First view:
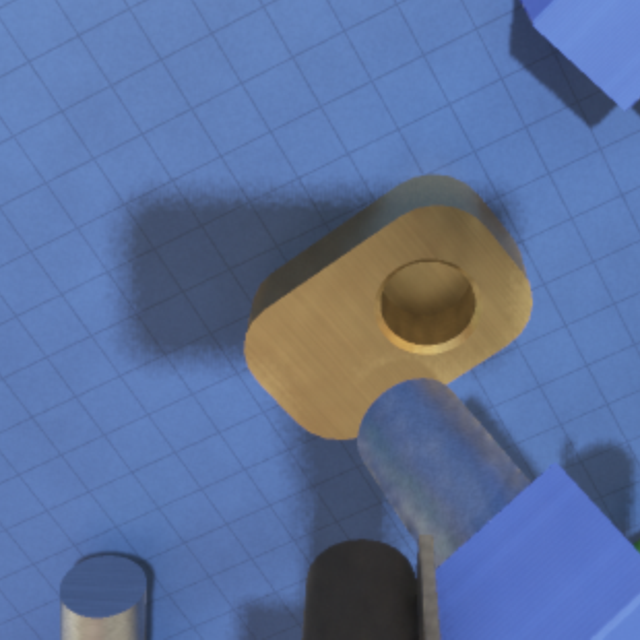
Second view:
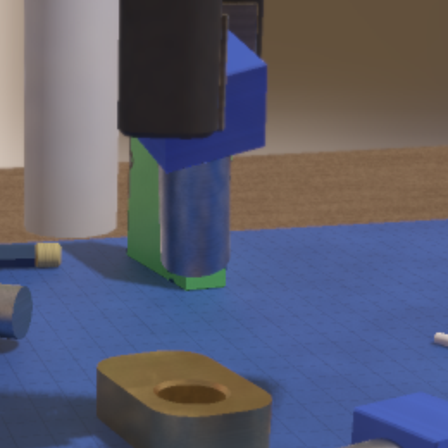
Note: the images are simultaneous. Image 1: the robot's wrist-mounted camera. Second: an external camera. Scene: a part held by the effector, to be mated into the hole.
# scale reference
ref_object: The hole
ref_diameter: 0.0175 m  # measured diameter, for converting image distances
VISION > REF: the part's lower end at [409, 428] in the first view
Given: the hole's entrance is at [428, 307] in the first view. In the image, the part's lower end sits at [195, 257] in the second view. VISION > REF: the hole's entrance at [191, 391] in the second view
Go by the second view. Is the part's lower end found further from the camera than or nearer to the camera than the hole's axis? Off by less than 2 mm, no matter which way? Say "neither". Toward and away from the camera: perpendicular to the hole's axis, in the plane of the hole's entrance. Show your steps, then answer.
The second view: tip at [195, 257], hole at [191, 391]
The first view: tip at [409, 428], hole at [428, 307]
Let g be the gap along the axis, d the offset away from the second view's camera, and s the offset to the right in the second view
s ≈ -0.5 mm
In the second view it looks 34.2 mm out along the axis: 0.94 g + 0.33 d = 34.2
In the first view it looks -4.6 mm across the axis (right is positive): -1.0 d - 0.06 s = -4.6
Solving: g = 34.8 mm, d = 4.6 mm
Final answer: further
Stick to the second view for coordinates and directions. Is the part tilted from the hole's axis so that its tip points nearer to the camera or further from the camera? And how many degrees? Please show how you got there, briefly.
If it were straight, the part would be seen about 76° from end-on
It's seen about 55° from end-on
Its rear end leans 76 - 55 = 21° nearer to the camera, so its tip points further from the camera
Final answer: 21 degrees further
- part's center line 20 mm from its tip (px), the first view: [468, 507]
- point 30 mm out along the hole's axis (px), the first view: [437, 403]
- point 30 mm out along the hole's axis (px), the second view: [196, 279]
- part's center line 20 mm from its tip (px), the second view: [194, 191]
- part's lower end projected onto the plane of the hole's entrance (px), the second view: [190, 385]
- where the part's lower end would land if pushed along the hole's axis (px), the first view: [403, 313]
